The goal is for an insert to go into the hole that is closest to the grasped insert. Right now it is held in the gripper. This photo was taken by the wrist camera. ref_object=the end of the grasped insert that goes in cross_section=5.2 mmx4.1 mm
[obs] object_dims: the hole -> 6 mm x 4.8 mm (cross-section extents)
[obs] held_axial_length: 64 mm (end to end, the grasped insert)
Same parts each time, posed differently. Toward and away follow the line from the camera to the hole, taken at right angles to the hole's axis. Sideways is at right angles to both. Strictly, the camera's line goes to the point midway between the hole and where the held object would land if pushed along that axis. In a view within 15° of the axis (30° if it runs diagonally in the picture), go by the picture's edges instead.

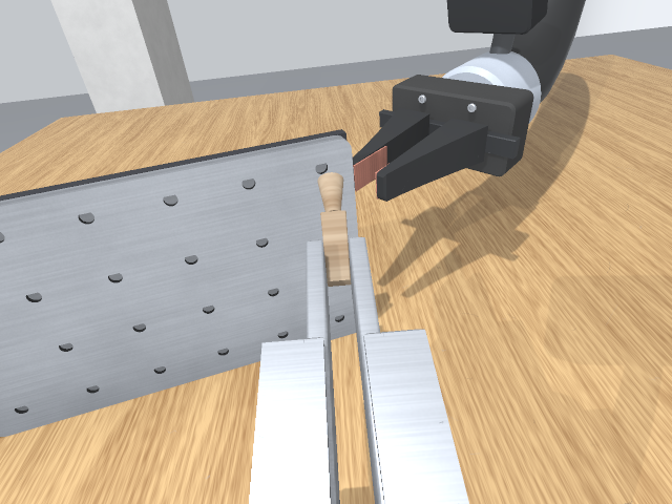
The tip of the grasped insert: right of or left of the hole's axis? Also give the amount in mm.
0.4 mm right

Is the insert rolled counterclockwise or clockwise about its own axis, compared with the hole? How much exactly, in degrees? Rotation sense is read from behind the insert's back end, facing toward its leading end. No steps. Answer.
0°

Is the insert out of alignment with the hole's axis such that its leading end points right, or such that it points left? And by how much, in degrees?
14° right

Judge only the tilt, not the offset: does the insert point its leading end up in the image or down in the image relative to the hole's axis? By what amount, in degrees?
12° up

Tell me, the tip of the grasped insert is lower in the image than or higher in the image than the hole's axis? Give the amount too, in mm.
1.3 mm higher
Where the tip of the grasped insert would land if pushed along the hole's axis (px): (322, 165)

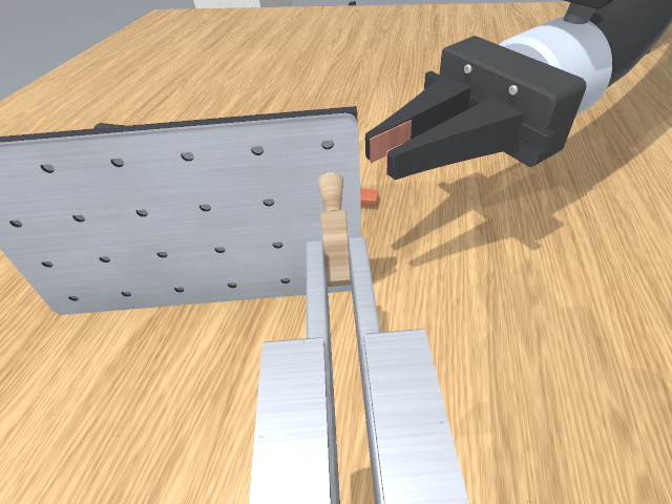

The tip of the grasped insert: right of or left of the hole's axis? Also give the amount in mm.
0.0 mm

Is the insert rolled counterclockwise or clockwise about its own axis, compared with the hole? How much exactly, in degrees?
0°

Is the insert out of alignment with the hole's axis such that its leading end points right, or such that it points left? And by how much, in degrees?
0°

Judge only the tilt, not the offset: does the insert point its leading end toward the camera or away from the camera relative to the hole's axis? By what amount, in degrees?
0°

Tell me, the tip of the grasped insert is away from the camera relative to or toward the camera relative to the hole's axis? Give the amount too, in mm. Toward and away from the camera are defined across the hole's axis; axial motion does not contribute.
0.0 mm
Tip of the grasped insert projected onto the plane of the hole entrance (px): (327, 144)

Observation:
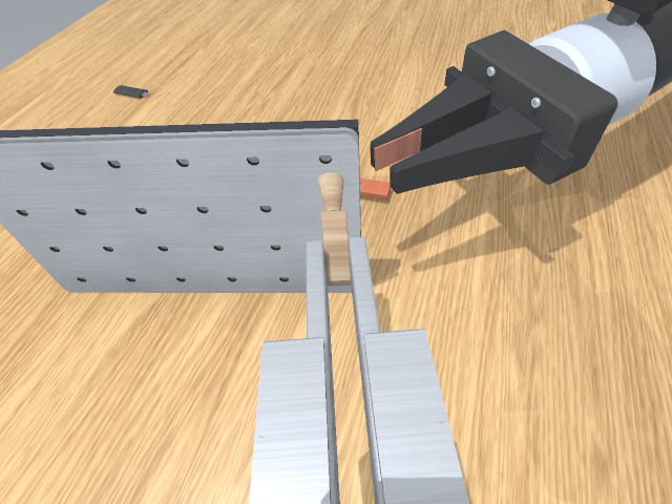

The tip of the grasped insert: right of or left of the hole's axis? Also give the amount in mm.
2.7 mm right

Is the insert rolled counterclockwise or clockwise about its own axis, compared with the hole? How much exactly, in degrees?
5° clockwise

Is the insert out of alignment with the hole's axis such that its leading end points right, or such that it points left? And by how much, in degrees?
5° left

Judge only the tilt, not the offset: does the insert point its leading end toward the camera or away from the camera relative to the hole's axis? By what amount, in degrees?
7° away

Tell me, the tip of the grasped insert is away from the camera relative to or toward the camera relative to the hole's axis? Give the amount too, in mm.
2.4 mm toward
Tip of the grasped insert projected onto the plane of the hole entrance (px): (331, 155)

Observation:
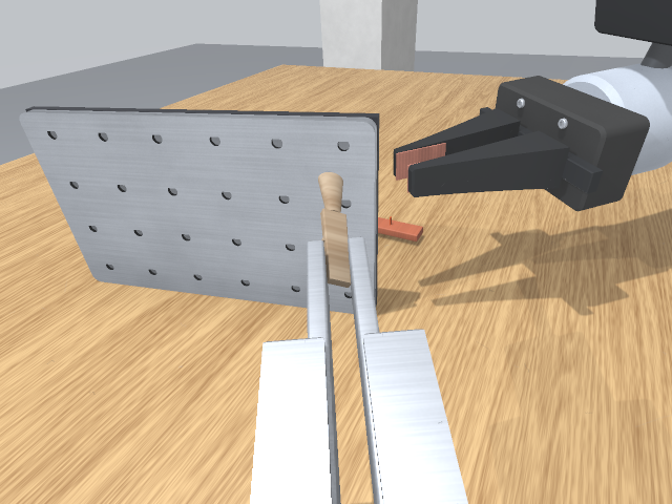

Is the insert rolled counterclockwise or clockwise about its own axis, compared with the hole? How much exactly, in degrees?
25° clockwise

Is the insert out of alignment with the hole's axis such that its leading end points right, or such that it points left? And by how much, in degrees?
19° left

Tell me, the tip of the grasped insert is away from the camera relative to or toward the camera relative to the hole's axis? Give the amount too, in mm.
3.2 mm away
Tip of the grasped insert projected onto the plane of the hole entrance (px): (343, 152)

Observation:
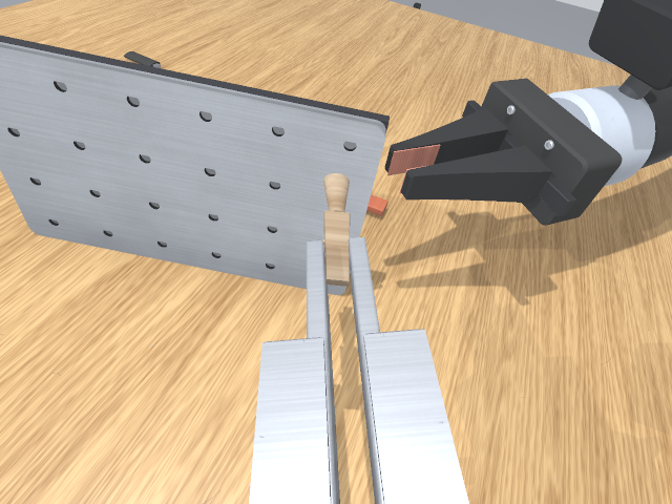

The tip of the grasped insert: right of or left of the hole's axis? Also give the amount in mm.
3.1 mm left

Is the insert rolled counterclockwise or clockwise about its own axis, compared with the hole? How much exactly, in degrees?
1° counterclockwise

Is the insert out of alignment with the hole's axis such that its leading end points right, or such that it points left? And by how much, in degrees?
7° left

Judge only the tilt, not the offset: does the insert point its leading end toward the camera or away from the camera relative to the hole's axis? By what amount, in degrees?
3° away

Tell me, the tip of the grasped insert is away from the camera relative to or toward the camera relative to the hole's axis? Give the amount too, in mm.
4.1 mm away
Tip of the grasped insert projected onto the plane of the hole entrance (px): (341, 151)

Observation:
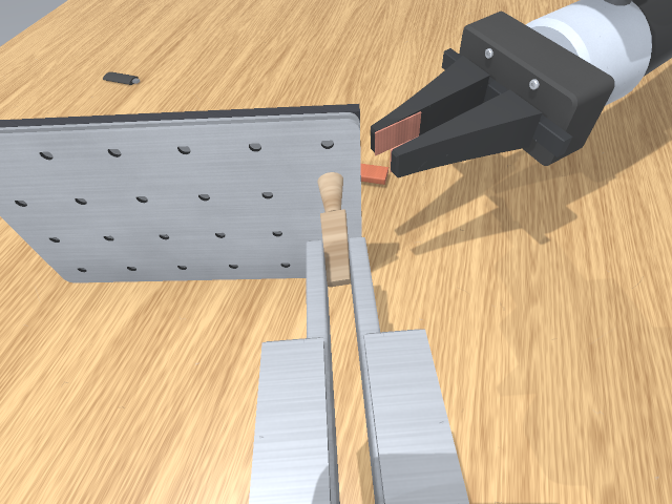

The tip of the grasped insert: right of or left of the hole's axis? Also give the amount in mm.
1.7 mm right

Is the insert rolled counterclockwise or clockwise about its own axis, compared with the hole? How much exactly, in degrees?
6° counterclockwise

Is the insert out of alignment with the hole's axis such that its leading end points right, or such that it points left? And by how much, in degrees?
4° left

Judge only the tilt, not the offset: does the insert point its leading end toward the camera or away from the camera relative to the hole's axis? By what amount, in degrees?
9° away

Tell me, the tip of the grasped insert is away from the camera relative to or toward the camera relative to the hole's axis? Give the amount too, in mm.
1.1 mm away
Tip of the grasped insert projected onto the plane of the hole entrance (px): (331, 145)

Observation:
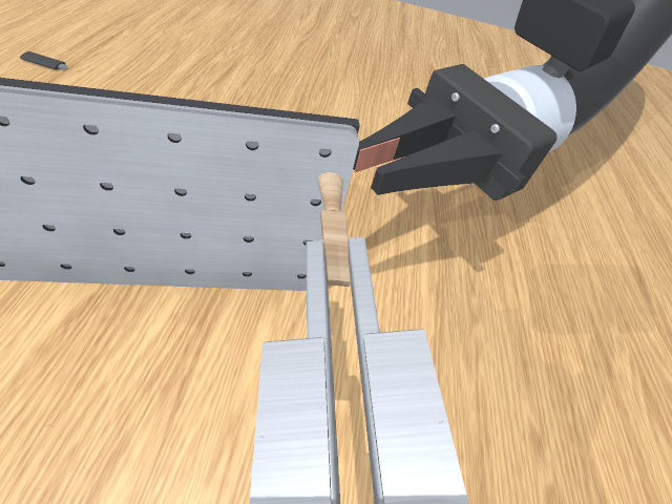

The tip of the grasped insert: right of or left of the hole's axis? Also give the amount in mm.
0.8 mm right

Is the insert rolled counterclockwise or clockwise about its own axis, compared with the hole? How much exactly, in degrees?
1° clockwise

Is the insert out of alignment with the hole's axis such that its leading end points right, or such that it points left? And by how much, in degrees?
2° right

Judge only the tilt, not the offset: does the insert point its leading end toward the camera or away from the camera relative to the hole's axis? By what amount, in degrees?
5° away

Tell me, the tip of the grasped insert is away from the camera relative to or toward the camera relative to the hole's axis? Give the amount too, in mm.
2.9 mm toward
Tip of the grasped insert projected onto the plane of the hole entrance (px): (326, 146)

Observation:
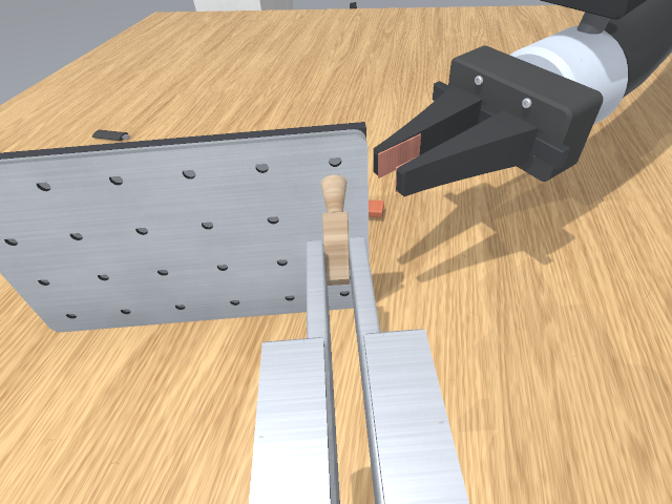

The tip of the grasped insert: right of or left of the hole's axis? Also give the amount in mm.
1.4 mm left

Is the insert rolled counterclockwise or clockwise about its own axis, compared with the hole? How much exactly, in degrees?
0°

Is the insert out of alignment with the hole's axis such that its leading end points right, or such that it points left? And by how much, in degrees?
1° right

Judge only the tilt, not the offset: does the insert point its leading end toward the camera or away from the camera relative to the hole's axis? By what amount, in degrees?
2° away

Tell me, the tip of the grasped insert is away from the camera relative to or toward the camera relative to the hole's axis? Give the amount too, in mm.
0.3 mm toward
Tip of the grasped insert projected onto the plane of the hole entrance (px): (332, 161)
